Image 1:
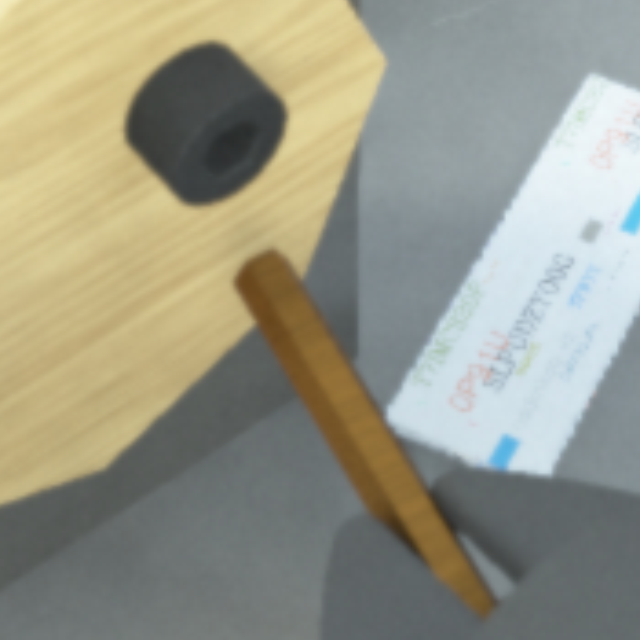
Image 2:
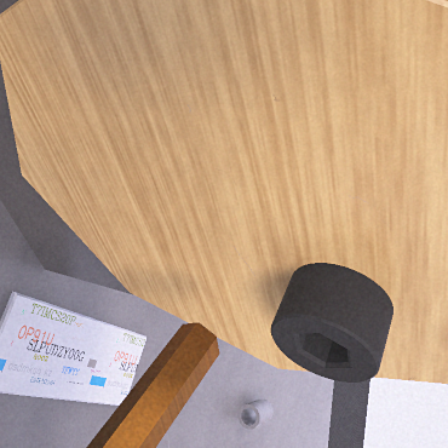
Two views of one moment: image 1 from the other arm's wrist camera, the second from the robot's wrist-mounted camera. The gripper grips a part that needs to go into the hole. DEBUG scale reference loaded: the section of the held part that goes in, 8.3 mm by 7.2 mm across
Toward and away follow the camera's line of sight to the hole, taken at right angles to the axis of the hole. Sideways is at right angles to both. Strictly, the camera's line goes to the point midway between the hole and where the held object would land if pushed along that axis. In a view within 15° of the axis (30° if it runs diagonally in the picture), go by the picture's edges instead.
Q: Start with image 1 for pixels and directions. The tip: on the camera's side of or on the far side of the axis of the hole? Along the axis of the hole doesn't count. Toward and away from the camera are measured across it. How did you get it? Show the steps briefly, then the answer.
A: Image 1: tip at (258, 267), hole at (232, 151)
Image 2: tip at (202, 336), hole at (322, 351)
Let g be the gap along the axis, d the offset away from image 1's camera, and s the offset to the right in image 1
s ≈ -7.7 mm
In image 1 it looks 12.9 mm out along the axis: 0.85 g + 0.53 d + 0.01 s = 12.9
In image 2 it looks -20.0 mm across the axis (right is positive): -0.78 d + 0.62 s = -20.0
Solving: g = 3.1 mm, d = 19.5 mm
Answer: Far side

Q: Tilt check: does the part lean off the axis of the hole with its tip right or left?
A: Right

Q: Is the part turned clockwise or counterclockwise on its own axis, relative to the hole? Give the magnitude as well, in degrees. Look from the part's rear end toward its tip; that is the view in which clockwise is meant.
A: 0°

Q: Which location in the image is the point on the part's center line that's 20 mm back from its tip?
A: (331, 388)

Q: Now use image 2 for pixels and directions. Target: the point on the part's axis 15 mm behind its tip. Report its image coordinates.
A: (152, 404)

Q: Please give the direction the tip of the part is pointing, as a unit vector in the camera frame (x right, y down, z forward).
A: [0.53, -0.51, 0.68]

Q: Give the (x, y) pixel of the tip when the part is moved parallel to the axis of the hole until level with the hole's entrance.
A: (210, 321)

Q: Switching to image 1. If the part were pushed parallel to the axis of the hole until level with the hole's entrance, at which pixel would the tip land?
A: (243, 251)
